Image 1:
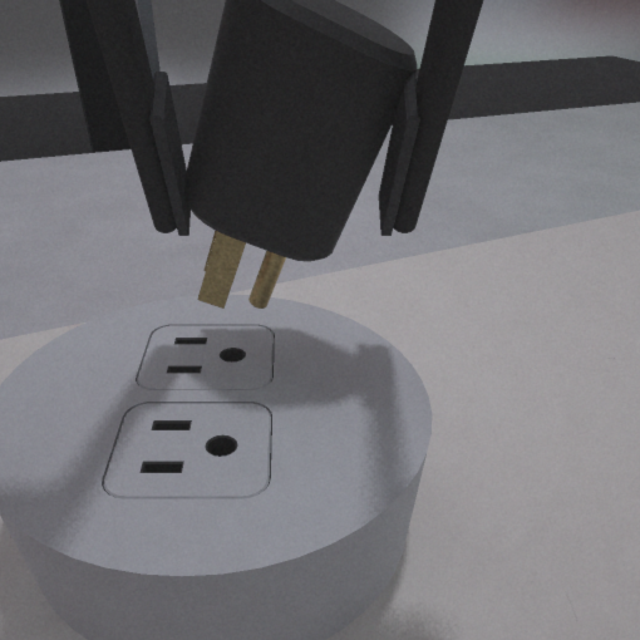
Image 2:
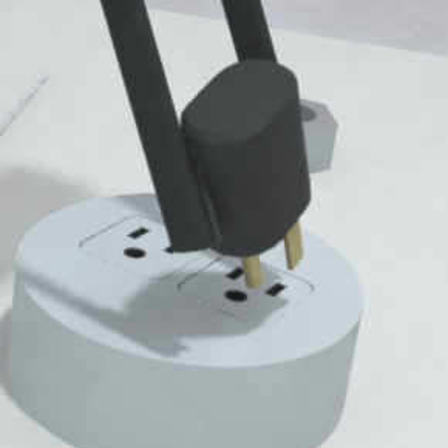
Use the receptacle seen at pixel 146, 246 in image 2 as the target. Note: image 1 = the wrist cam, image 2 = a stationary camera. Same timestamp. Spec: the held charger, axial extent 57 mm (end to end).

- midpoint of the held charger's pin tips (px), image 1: (234, 295)
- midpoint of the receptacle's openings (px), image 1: (192, 445)
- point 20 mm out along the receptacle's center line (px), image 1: (179, 360)
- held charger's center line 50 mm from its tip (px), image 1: (316, 57)
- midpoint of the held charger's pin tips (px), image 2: (265, 269)
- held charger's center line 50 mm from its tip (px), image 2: (242, 118)
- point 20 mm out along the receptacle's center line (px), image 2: (154, 183)
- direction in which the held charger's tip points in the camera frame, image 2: [0.15, 0.82, 0.56]
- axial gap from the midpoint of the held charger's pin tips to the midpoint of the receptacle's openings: 11.4 mm
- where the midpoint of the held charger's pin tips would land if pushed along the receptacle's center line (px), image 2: (259, 307)
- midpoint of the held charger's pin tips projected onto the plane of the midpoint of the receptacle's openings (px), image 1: (237, 338)
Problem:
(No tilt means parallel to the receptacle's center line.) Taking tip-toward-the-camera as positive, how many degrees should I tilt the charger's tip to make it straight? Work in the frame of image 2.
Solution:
16.3 degrees
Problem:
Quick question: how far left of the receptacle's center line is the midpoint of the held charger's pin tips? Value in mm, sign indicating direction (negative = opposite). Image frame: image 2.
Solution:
-33.4
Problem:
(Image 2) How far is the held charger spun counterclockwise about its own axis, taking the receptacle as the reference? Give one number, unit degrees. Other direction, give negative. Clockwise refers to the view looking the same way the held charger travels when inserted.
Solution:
0.0
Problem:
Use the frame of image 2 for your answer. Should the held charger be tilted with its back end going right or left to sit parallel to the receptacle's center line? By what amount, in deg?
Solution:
right, 14.1°
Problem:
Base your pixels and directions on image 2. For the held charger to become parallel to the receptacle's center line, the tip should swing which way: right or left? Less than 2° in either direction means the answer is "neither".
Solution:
left
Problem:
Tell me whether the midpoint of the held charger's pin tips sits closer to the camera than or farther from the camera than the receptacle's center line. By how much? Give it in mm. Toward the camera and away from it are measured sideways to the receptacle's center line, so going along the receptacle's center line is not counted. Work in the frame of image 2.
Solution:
closer, 25.5 mm
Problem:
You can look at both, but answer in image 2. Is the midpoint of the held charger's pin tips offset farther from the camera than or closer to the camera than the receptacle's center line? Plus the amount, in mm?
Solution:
closer, 25.5 mm
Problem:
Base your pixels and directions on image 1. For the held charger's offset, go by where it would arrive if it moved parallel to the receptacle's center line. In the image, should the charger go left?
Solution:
Yes
